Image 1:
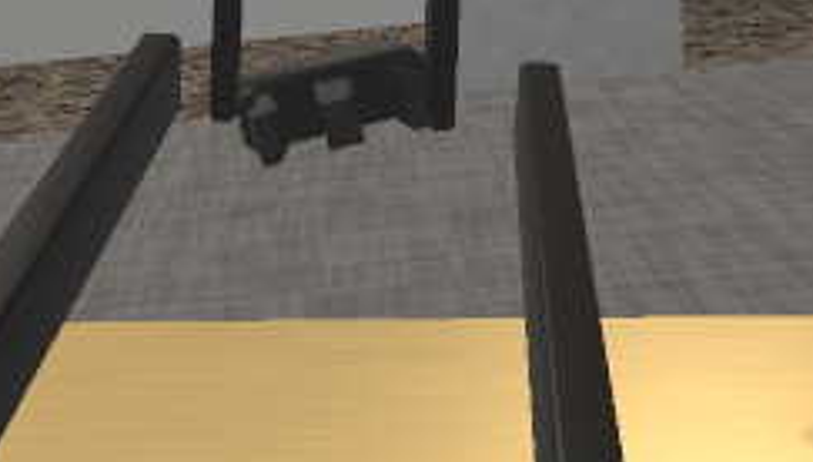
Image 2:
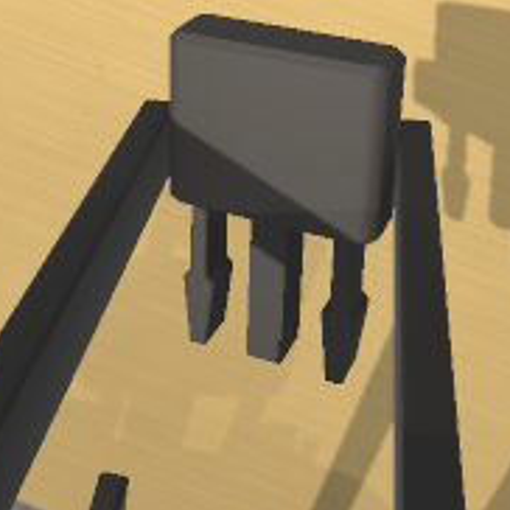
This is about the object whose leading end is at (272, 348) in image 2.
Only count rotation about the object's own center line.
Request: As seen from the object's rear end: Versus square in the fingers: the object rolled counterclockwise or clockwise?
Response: Clockwise
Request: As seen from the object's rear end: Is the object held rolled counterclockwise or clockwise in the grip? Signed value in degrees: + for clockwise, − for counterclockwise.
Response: 16
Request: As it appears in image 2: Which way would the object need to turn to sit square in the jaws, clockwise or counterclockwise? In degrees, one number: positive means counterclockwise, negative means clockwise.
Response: 16
